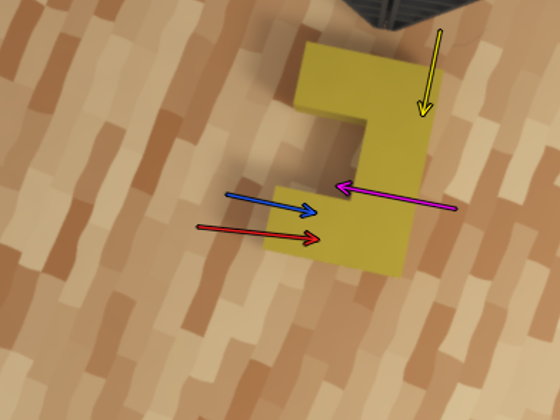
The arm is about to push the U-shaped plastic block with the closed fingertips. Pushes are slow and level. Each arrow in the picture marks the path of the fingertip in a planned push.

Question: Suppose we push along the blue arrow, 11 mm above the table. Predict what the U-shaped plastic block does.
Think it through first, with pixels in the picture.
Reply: The push goes from [227, 194] to [314, 212].
In the picture, it goes mostly right.
The center of mass is at [361, 163].
The push's line passes below the center of mass.
Pushing right, below the center of mass, turns it counterclockwise.
Answer: It slides, and turns counterclockwise by about 15° (seen from above).
